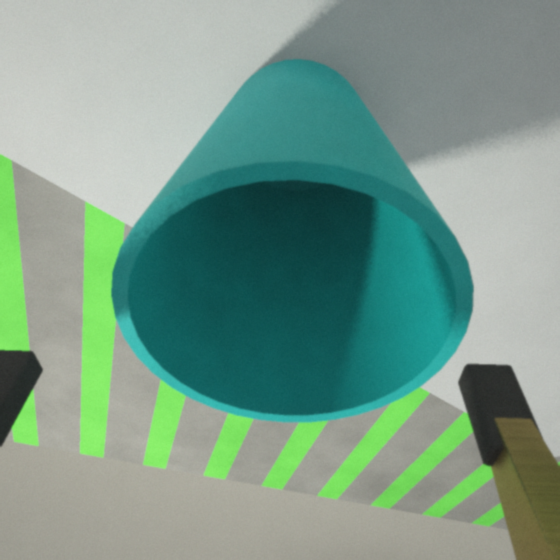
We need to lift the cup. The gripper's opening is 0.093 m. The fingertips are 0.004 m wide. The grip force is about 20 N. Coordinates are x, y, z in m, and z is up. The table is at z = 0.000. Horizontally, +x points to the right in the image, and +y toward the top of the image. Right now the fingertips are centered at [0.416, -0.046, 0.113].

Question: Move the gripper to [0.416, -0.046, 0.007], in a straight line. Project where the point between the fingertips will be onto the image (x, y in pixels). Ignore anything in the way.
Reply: [272, 154]

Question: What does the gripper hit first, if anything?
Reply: The cup
